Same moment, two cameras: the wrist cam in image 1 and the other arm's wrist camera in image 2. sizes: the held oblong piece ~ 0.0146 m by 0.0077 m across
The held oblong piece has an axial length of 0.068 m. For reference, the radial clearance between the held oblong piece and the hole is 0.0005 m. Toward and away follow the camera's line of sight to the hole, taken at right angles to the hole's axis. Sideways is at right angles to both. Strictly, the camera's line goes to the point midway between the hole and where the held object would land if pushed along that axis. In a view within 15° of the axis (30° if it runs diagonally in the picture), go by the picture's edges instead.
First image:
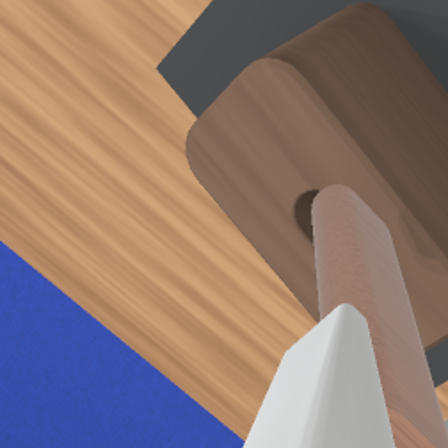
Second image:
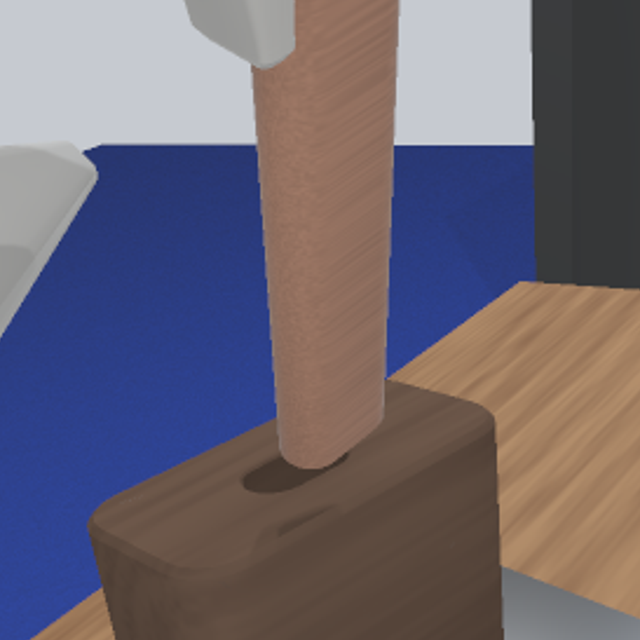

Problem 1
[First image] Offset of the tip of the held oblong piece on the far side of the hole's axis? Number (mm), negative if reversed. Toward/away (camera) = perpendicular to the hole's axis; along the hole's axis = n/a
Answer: -8.3
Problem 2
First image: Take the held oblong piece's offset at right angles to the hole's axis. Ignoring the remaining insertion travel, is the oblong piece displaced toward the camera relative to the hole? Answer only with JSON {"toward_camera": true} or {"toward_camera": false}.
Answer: {"toward_camera": true}
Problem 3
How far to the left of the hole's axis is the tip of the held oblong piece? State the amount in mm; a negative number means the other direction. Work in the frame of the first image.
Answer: -1.4
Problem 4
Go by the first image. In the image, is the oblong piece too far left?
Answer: No
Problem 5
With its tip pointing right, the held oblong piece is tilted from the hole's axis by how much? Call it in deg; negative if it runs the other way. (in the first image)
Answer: -16
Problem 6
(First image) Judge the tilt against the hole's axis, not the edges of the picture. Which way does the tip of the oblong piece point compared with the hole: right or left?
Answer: Left
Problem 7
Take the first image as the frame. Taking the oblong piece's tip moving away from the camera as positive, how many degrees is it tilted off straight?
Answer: 20°
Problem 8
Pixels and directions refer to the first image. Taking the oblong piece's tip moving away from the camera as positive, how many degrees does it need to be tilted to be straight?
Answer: -20°
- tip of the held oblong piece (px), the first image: (351, 224)
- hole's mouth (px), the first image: (331, 232)
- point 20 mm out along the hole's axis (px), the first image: (280, 284)
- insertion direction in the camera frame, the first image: [0.42, -0.55, 0.73]
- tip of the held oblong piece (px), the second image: (331, 430)
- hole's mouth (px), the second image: (295, 466)
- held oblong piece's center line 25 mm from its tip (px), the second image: (329, 268)
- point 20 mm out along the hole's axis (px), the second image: (274, 316)
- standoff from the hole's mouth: 7.3 mm
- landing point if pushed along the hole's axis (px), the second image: (338, 483)
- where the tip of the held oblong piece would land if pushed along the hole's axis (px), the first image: (367, 206)
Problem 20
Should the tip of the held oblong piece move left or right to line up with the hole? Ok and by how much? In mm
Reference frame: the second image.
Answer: 5.1 mm left
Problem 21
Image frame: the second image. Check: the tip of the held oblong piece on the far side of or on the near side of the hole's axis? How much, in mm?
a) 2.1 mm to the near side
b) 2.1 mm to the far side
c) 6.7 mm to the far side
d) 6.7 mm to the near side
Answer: d
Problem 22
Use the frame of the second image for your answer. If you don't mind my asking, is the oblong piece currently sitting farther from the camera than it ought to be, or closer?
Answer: closer
